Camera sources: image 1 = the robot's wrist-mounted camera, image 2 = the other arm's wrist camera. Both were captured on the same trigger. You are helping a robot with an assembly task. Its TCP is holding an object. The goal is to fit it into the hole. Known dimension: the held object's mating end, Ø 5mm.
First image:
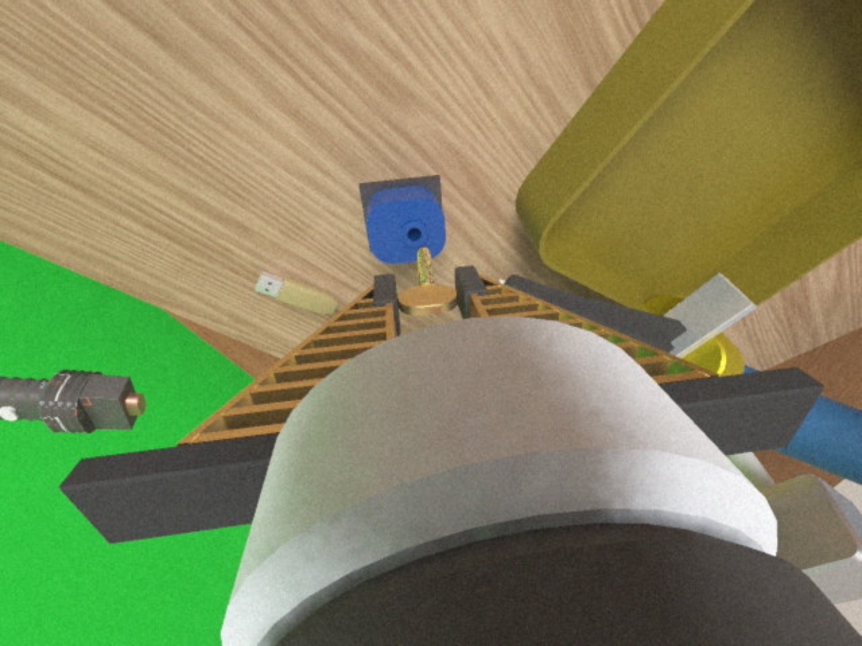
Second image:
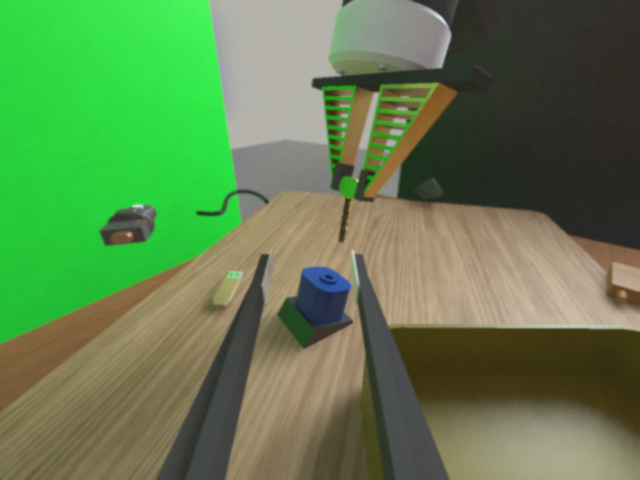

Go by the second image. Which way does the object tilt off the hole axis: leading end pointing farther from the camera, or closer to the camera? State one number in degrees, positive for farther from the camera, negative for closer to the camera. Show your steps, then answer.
If it were straight, the object would be seen about 72° from end-on
It's seen about 74° from end-on
Its back end leans 74 - 72 = 2° farther from the camera, so its leading end points closer to the camera
=> -2
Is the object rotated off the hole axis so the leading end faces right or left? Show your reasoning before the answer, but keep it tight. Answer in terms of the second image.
Leading end at [340, 241]
30 mm back along its center line: [348, 196]
If it were straight, that would be at [352, 197]
The difference has a component of 3.3 px left
At about 1.6 px/mm, that's 3.3 / 1.6 = 2.1 mm
Its back end leans asin(2.1 / 30) = 4° that way, so its leading end points right
=> Right
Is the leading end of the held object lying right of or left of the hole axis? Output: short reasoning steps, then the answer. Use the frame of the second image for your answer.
Leading end at [340, 241], hole at [328, 276]
Gap along the axis ≈ 26.8 mm
Pushed straight in, it lands at [331, 277]
Its miss has a component of 3.2 px right
Scale that way ≈ 1.46 px/mm
Offset = 3.2 / 1.46 = 2.2 mm
=> Right
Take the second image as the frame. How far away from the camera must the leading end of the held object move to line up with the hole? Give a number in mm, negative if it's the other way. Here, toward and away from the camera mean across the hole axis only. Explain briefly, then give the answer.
The second image: leading end at [340, 241], hole at [328, 276]
The first image: leading end at [423, 253], hole at [414, 234]
Let g be the gap along the axis, d the offset away from the second image's camera, and s the offset to the right in the second image
s ≈ 2.2 mm
In the second image it looks 24.1 mm out along the axis: 0.9 g + 0.43 d = 24.1
In the first image it looks 7.4 mm out along the axis: 0.32 g - 0.73 d - 0.6 s = 7.4
Solving: g = 26.9 mm, d = -0.2 mm
=> 0.2
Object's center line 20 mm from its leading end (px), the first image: [425, 276]
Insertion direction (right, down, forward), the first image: [-0.12, -0.52, 0.85]
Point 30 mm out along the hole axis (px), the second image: [338, 236]
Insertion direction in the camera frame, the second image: [-0.21, 0.92, 0.32]
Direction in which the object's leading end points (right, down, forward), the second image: [-0.14, 0.95, 0.29]
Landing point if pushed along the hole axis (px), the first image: [417, 231]
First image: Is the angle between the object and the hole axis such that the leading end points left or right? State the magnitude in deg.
4 deg right
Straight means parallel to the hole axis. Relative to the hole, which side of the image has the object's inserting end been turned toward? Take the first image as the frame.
Right
